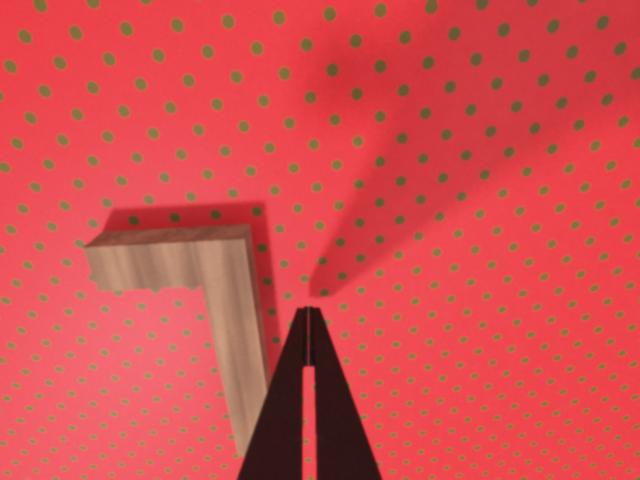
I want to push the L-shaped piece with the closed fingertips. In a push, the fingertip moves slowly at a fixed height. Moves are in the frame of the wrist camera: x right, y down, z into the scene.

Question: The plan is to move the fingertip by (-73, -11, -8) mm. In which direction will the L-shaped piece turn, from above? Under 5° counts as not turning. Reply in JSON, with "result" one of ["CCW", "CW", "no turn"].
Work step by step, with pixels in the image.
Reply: The push goes from (308, 314) to (106, 288).
In the image, it goes mostly left.
The center of mass is at (222, 333).
The push's line passes above the center of mass.
Pushing left, above the center of mass, turns it counterclockwise.
Answer: {"result": "CCW"}

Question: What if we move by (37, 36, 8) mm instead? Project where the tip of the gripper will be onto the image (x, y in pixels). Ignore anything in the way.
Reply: (401, 398)

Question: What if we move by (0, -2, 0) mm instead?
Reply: (308, 308)

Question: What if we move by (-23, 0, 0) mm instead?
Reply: (248, 313)
